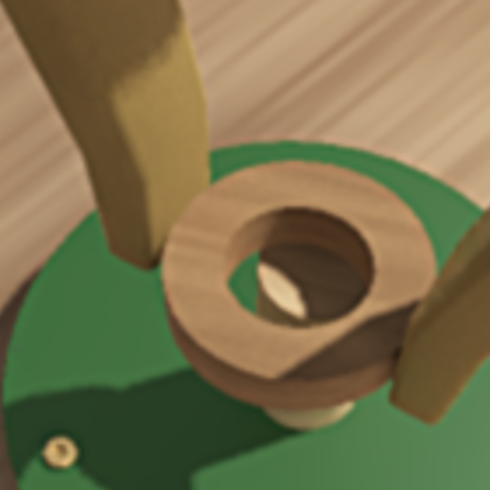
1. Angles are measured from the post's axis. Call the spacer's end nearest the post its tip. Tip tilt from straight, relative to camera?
8° toward the camera.

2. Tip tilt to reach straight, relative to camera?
8° away from the camera.

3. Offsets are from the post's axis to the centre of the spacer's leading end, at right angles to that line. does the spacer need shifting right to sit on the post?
yes

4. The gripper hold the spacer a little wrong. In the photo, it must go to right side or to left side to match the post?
Right side

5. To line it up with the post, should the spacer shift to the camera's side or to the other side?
the other side
